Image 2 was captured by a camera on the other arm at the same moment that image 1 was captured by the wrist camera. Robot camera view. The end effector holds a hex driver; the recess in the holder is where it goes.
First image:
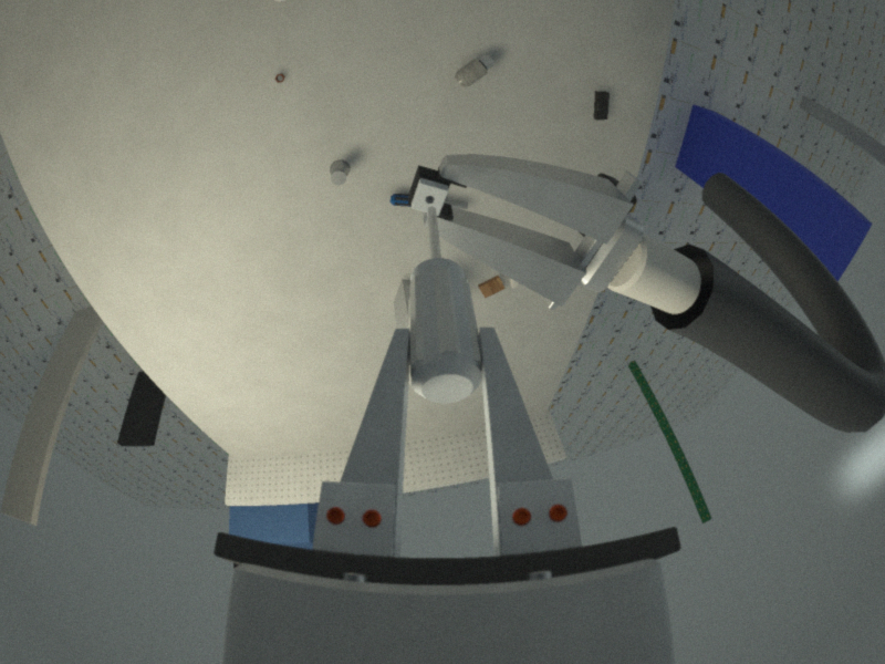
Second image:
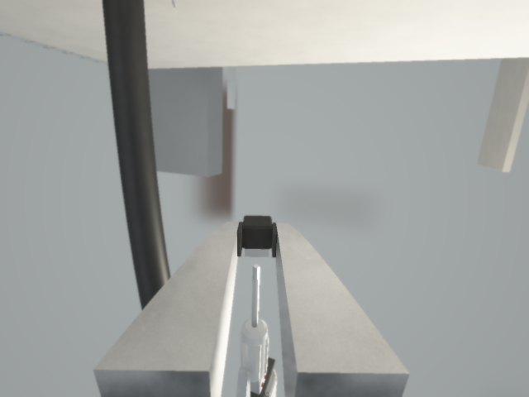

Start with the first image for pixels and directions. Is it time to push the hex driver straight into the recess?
Not yet. Roll the hex driver 5° clockwise, as seen from its rear end. Then push it straight in.
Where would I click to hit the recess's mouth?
[429, 199]
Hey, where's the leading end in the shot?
[431, 209]
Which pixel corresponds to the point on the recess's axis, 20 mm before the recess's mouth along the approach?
[431, 217]
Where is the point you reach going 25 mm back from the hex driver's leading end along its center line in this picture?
[433, 234]
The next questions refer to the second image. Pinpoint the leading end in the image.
[256, 265]
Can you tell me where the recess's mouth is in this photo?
[256, 251]
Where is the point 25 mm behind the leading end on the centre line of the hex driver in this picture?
[255, 294]
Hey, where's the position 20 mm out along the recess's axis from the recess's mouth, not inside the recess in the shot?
[256, 275]
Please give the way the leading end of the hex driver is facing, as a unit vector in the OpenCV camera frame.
[0.03, -0.93, -0.36]
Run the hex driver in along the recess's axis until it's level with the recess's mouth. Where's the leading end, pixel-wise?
[256, 251]
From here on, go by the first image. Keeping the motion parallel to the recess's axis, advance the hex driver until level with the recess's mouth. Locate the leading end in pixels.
[430, 199]
